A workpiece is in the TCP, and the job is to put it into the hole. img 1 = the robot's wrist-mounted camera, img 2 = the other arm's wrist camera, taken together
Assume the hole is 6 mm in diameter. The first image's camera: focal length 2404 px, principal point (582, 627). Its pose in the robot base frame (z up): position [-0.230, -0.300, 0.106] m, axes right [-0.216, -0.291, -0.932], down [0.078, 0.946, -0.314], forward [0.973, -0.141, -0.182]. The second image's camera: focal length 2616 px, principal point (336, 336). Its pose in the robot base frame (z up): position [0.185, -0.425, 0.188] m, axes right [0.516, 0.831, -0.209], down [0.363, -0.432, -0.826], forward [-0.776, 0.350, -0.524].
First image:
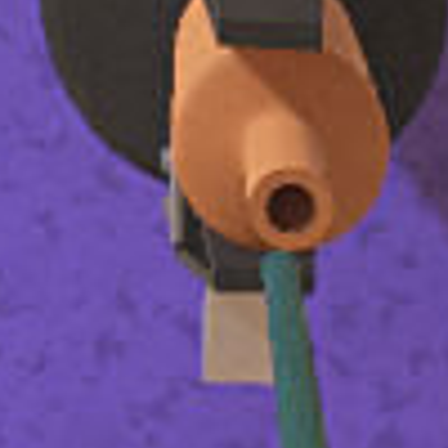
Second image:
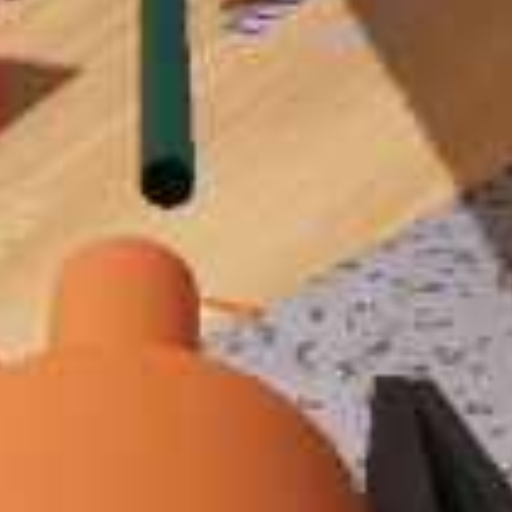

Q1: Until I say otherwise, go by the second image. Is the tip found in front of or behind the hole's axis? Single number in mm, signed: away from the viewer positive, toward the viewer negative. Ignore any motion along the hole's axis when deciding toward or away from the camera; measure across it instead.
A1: -1.6
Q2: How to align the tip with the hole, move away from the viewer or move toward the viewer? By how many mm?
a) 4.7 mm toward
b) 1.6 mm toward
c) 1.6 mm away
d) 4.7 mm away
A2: c
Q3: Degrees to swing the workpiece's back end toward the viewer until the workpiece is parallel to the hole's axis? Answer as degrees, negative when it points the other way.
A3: 0
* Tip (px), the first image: (280, 267)
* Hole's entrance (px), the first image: (291, 208)
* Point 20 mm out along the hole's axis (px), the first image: (298, 251)
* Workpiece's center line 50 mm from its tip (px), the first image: (298, 403)
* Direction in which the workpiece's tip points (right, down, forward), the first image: [-0.15, -0.38, 0.91]
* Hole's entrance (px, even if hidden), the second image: (125, 302)
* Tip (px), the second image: (167, 182)
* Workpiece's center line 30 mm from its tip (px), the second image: (163, 40)
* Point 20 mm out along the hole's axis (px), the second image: (128, 184)
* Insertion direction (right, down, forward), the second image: [0.06, 0.44, -0.90]
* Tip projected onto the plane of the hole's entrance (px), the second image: (168, 281)
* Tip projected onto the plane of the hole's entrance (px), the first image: (275, 231)
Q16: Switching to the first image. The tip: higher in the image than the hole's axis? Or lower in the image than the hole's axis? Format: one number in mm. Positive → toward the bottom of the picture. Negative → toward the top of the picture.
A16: 2.6
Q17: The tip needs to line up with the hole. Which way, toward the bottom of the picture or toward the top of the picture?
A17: Up
